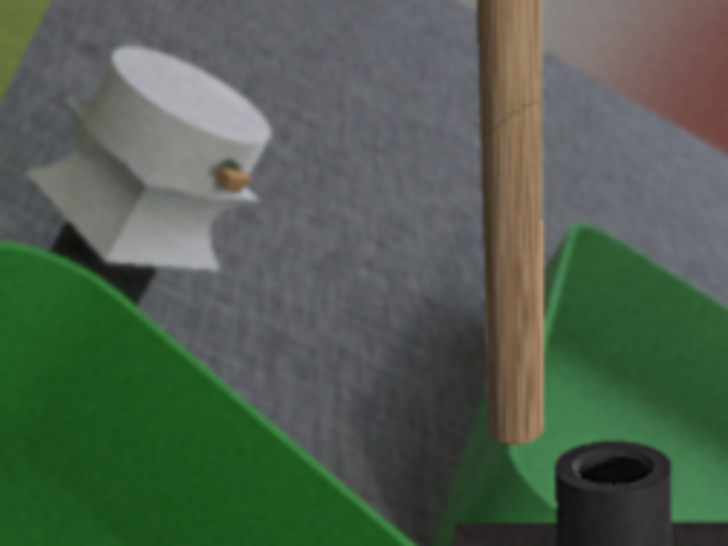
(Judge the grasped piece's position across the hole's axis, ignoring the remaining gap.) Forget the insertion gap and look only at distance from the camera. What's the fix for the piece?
Move it toward the camera.

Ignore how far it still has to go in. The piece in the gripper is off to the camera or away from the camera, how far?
Away from the camera, 3.7 mm.

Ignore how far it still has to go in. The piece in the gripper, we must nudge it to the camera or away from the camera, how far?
To the camera, 3.7 mm.

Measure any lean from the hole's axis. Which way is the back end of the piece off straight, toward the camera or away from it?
Toward the camera, by 11.9°.

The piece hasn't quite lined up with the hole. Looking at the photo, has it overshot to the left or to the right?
It has overshot to the left.

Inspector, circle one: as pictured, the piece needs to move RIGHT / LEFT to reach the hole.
Right
